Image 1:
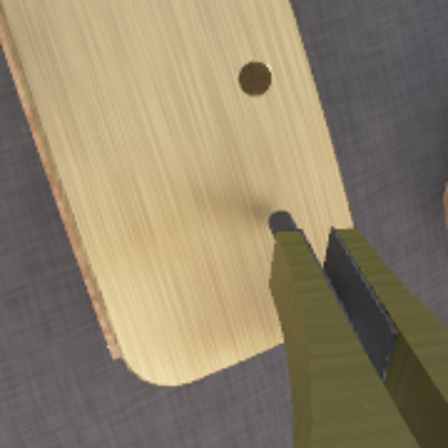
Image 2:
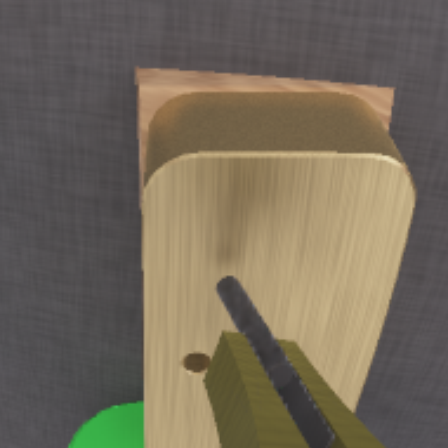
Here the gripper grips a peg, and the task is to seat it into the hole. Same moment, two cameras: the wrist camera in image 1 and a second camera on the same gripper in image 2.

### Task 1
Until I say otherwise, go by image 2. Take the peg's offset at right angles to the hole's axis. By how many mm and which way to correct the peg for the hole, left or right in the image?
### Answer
7.2 mm left
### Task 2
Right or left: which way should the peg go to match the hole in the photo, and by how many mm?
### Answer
Left, 7.2 mm
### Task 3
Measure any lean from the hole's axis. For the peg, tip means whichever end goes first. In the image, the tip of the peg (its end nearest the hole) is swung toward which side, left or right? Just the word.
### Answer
left
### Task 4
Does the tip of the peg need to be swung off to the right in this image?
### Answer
Yes.
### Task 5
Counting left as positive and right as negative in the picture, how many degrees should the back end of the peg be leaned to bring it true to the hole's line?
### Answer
13°
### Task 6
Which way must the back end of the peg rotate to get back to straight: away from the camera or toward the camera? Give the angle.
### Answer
Away from the camera, 13°
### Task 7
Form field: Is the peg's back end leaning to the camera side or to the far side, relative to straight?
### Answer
The back end leans 13° to the camera side.
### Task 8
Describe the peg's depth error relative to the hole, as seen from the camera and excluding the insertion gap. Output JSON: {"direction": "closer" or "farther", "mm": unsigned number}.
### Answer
{"direction": "closer", "mm": 26.9}
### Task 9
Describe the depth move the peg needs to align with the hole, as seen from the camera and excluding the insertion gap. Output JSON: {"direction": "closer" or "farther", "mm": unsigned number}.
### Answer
{"direction": "farther", "mm": 26.9}
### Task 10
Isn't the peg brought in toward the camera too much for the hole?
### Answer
Yes
